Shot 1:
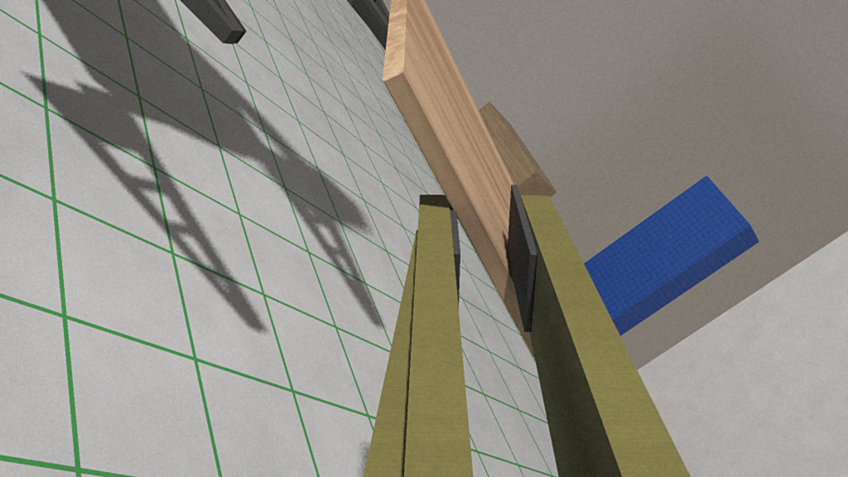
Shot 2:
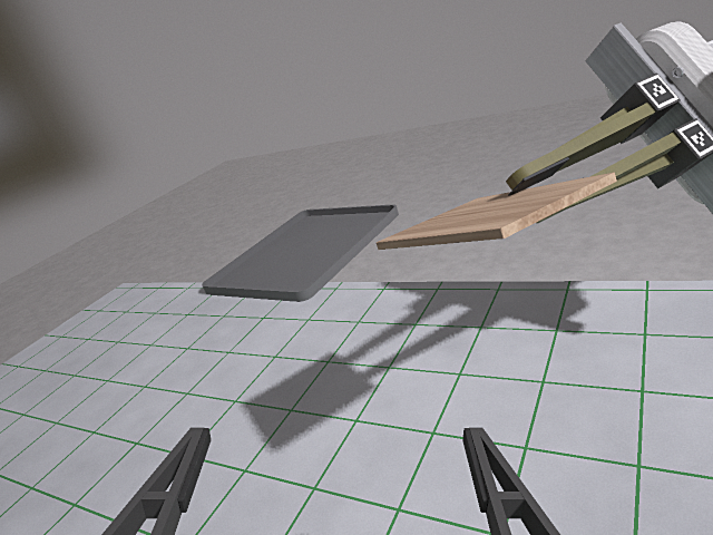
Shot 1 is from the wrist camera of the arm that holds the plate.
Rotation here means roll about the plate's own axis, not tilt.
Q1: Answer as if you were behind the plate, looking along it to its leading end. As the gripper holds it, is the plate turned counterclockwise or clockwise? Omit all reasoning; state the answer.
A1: Counterclockwise
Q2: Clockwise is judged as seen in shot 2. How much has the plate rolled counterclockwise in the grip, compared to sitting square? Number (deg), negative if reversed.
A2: -26
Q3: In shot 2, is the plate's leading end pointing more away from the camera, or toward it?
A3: Toward
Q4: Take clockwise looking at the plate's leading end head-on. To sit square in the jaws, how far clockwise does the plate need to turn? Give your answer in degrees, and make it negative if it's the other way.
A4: -26
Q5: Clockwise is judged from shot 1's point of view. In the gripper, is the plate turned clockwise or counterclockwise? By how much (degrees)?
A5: Counterclockwise, 26 degrees
